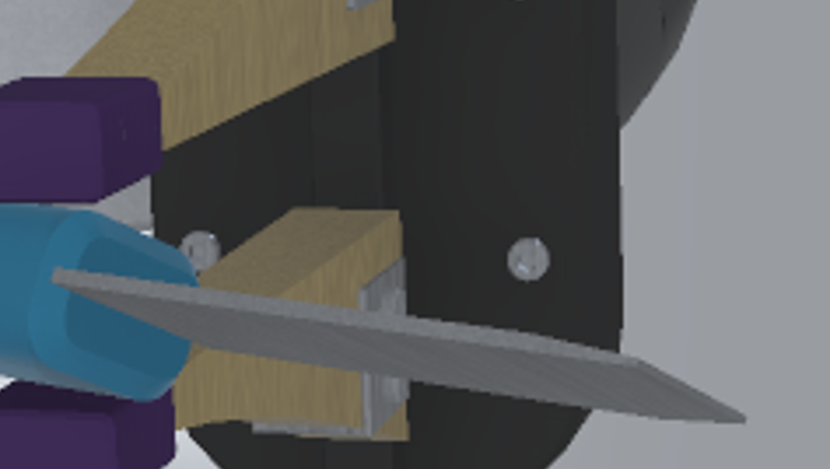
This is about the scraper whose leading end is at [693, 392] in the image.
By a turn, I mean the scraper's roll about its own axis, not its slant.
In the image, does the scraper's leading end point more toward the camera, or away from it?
toward

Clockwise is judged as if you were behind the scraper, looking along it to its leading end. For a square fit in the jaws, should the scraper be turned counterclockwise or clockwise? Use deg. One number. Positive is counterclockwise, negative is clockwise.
-28

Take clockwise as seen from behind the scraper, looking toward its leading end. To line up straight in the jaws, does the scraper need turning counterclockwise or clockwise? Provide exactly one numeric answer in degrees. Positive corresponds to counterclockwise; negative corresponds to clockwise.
-28

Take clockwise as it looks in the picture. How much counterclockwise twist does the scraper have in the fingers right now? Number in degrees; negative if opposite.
-28
